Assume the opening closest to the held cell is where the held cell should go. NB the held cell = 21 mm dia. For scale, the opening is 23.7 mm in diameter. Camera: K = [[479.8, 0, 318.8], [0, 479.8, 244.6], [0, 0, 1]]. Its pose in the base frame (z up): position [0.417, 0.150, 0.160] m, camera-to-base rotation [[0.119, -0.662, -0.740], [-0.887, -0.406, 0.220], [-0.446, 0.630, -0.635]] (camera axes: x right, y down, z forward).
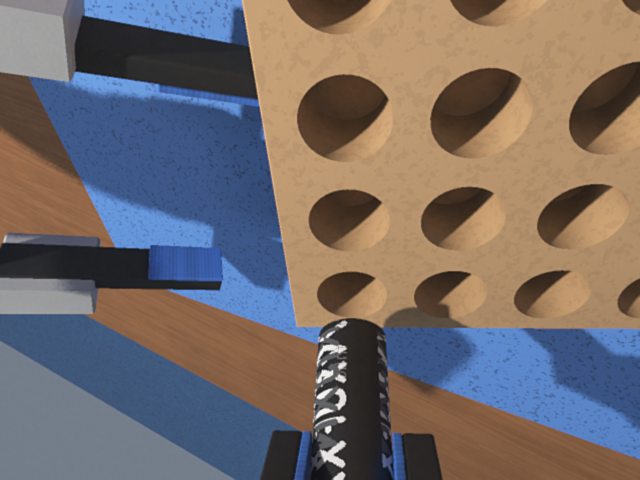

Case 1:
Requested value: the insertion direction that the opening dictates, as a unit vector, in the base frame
[-0.08, 0.38, -0.92]
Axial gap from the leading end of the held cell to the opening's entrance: 16.3 mm
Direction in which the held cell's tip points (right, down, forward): [0.05, -0.71, 0.70]
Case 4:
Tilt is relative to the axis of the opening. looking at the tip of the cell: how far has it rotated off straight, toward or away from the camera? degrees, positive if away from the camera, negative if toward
-2.7°
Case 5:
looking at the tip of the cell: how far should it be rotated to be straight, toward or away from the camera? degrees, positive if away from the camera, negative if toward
+2.7°
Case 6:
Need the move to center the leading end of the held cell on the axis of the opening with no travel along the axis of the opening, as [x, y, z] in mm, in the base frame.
[0.7, 0.4, 0.1]
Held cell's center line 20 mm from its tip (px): [352, 396]
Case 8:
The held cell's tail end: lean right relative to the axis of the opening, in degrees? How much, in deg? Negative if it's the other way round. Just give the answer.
0.6
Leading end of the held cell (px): [352, 336]
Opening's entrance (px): [351, 295]
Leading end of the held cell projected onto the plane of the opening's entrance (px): [352, 297]
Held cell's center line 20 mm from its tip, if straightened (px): [351, 394]
